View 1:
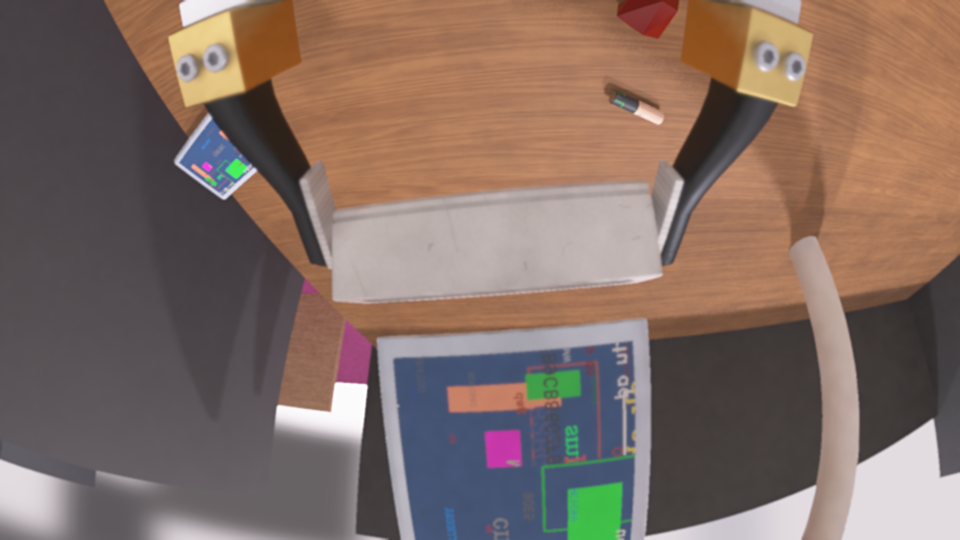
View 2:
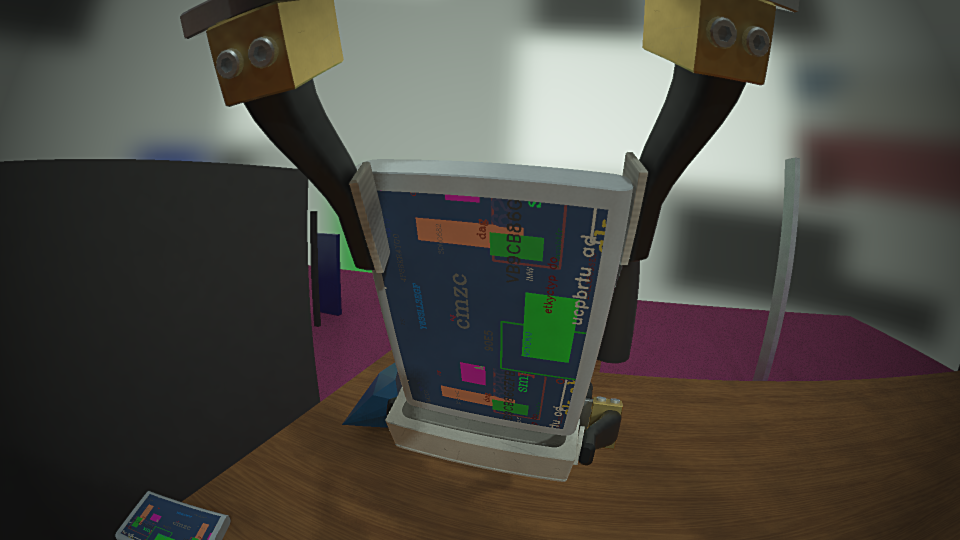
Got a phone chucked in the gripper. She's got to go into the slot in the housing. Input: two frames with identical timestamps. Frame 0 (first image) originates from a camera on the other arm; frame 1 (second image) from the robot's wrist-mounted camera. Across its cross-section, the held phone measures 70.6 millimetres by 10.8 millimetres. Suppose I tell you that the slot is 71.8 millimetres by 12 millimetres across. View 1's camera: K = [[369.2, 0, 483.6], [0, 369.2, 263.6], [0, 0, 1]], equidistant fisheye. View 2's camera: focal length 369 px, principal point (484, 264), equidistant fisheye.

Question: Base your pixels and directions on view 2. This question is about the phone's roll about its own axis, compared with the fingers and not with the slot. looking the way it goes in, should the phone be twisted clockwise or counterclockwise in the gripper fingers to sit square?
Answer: counterclockwise
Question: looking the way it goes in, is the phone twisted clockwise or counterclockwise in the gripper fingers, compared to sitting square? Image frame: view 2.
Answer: clockwise
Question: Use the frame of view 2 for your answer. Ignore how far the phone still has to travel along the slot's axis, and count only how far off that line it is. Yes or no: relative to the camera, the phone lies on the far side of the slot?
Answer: No
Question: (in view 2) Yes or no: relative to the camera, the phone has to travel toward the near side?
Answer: No
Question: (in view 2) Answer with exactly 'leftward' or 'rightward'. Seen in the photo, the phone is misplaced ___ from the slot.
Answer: rightward
